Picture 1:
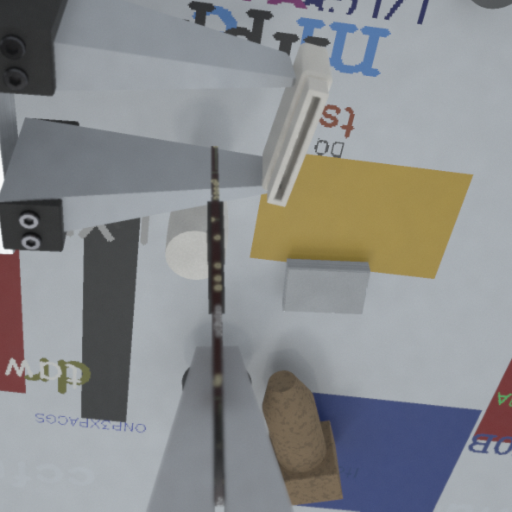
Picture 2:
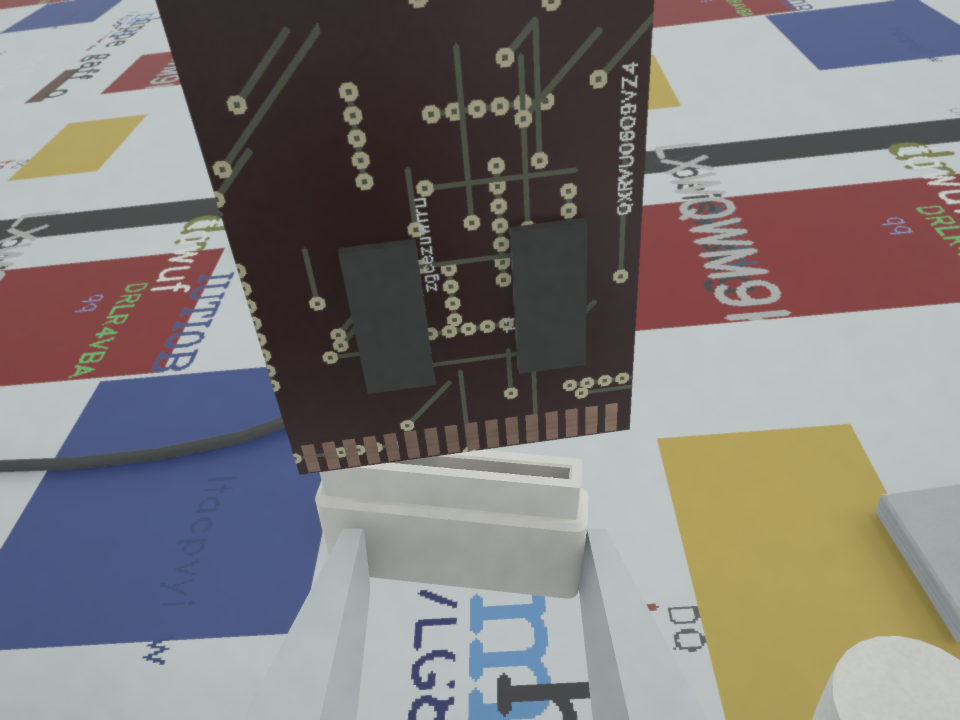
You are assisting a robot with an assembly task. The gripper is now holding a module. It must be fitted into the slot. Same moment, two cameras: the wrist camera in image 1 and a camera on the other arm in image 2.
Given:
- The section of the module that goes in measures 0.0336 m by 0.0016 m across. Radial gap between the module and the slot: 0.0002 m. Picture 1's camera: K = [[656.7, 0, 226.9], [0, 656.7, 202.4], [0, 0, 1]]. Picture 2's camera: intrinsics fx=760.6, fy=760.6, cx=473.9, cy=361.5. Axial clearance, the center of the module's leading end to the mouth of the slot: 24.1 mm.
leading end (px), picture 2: (465, 448)
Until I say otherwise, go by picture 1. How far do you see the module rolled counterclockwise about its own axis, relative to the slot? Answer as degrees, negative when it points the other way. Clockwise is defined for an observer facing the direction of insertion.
14.3
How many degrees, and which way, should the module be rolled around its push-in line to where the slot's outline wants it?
14.3° clockwise.
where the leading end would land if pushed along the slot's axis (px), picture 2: (470, 583)
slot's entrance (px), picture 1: (296, 151)
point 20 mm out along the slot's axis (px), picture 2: (443, 353)
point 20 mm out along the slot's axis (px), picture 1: (299, 196)
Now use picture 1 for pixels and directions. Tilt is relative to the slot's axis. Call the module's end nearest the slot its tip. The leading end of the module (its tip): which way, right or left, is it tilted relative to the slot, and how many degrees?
Left, 4.2°
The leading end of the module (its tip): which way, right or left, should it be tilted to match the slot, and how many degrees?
Right, 4.2°
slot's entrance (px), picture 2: (449, 461)
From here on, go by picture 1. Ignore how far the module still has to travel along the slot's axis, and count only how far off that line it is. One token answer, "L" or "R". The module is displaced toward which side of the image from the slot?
L
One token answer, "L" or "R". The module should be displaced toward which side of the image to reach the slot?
R
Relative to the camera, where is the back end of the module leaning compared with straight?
Toward the camera
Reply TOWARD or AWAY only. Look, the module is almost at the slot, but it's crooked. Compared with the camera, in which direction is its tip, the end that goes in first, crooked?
AWAY
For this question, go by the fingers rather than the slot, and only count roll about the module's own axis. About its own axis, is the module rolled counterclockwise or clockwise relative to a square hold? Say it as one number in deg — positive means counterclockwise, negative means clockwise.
0.0
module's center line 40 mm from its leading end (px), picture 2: (416, 32)
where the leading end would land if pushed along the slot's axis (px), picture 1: (221, 151)
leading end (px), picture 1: (215, 206)
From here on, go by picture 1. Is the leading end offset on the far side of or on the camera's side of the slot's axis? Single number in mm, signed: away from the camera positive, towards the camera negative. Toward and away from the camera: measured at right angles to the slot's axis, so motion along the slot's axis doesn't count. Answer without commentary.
0
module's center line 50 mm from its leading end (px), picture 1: (217, 365)
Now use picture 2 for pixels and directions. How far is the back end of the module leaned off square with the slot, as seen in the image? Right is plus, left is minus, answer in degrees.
-3.5°
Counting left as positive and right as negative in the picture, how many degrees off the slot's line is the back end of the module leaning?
3.5°
